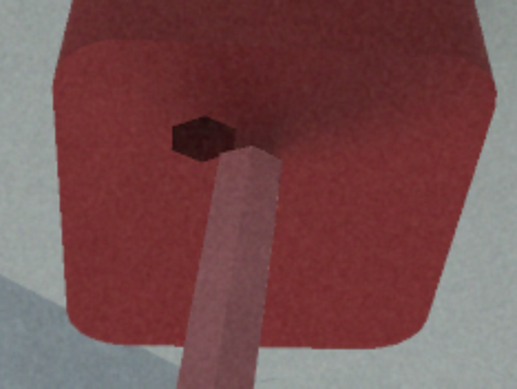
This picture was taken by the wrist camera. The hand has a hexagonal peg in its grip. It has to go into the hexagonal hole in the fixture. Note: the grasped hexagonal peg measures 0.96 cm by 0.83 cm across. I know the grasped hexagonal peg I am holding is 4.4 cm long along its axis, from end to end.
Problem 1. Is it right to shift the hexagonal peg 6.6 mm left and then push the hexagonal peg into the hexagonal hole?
No. Swing the hexagonal peg's tail end 6° right, pivoting on its tip. Then make that move, and push it straight in.
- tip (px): (251, 165)
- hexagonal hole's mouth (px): (203, 139)
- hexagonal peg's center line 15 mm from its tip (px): (234, 267)
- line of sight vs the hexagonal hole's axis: 51°
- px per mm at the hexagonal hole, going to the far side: 4.7
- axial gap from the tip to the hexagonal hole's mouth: 3.9 mm
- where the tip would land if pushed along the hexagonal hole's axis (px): (251, 141)
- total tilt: 7°
